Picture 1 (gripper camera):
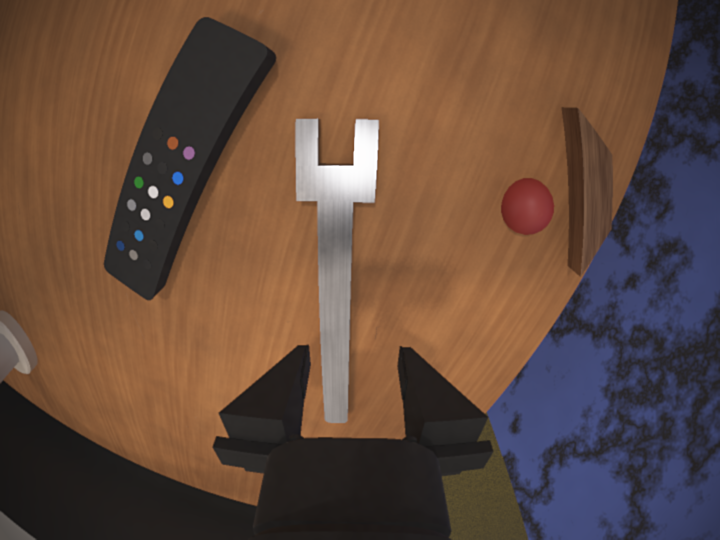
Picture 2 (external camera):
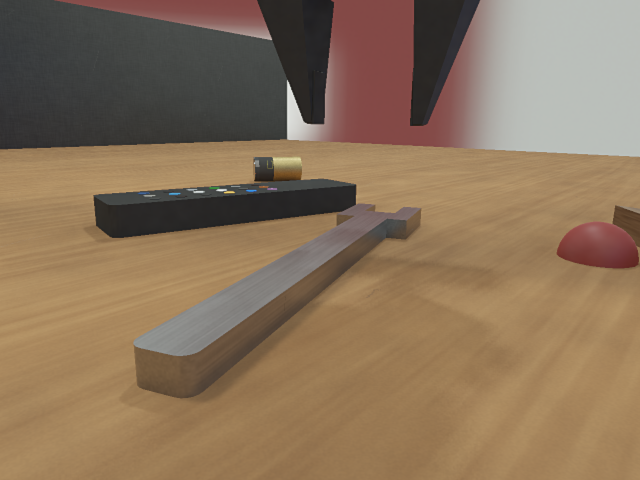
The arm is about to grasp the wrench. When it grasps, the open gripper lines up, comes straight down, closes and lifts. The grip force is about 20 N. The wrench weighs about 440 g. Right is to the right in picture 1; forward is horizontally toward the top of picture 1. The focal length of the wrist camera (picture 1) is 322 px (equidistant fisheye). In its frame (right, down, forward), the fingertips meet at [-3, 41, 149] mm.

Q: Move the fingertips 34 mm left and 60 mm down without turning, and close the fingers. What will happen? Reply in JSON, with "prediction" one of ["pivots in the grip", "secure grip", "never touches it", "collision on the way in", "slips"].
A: {"prediction": "collision on the way in"}
